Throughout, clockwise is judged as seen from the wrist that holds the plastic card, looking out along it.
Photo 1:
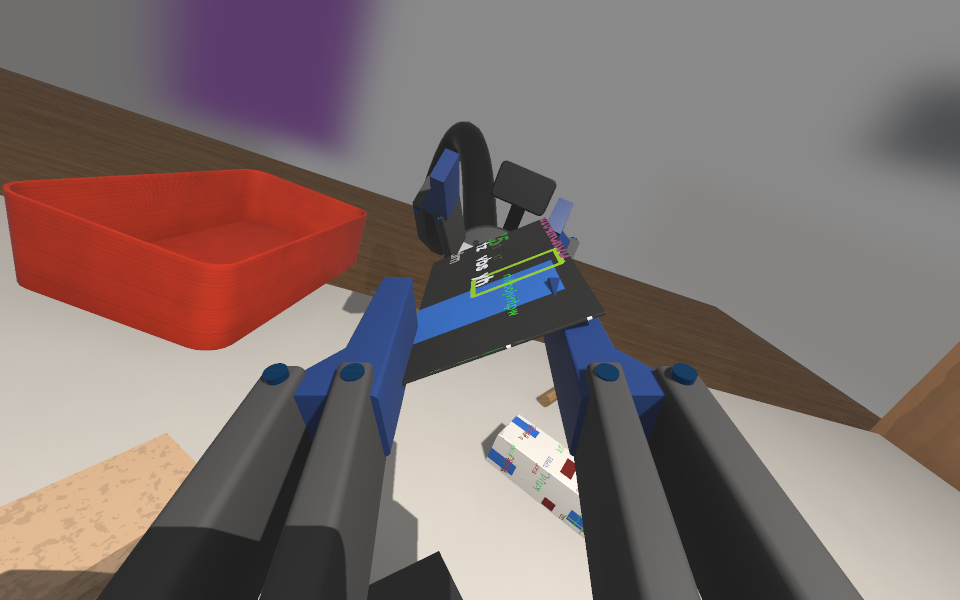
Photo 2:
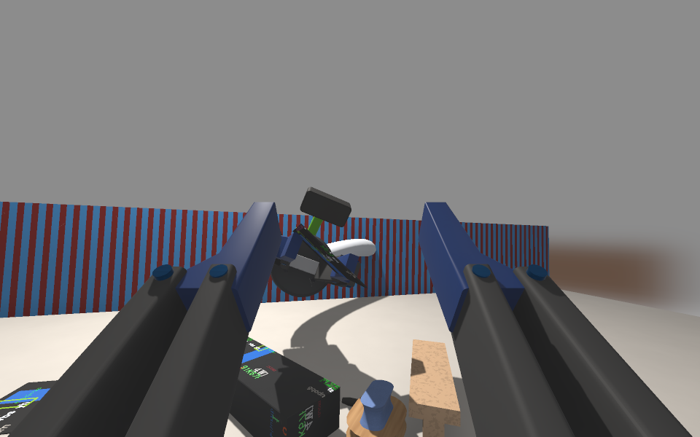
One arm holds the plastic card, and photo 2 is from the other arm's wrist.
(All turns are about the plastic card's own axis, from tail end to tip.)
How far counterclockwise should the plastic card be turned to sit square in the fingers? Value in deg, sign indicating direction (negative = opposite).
-23

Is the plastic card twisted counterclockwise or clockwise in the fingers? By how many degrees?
23° counterclockwise

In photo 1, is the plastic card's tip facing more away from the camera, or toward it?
Away
